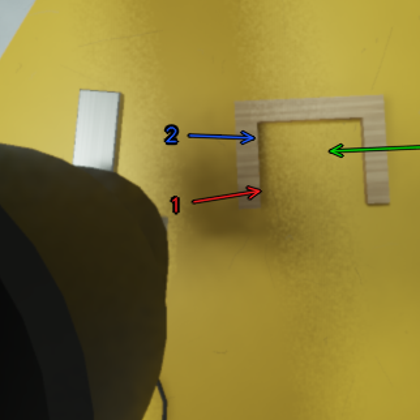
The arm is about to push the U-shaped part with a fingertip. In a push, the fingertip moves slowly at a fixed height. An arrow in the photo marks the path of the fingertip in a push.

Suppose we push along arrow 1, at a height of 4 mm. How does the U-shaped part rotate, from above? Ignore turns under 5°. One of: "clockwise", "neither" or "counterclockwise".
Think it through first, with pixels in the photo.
The push goes from [193, 201] to [259, 191].
In the photo, it goes mostly right.
The center of mass is at [310, 138].
The push's line passes below the center of mass.
Pushing right, below the center of mass, turns it counterclockwise.
Answer: counterclockwise
